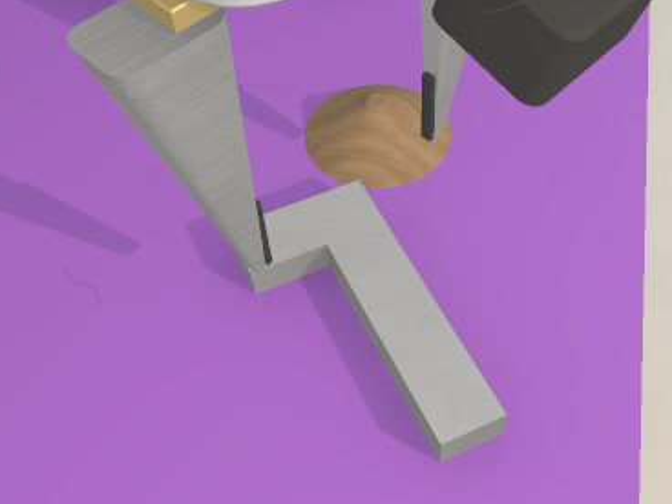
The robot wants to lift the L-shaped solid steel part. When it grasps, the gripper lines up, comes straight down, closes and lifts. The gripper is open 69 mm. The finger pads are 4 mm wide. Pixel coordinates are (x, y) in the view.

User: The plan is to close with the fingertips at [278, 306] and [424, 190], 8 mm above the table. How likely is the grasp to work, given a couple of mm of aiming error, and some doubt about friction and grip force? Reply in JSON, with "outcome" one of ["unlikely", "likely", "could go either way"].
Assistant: {"outcome": "likely"}
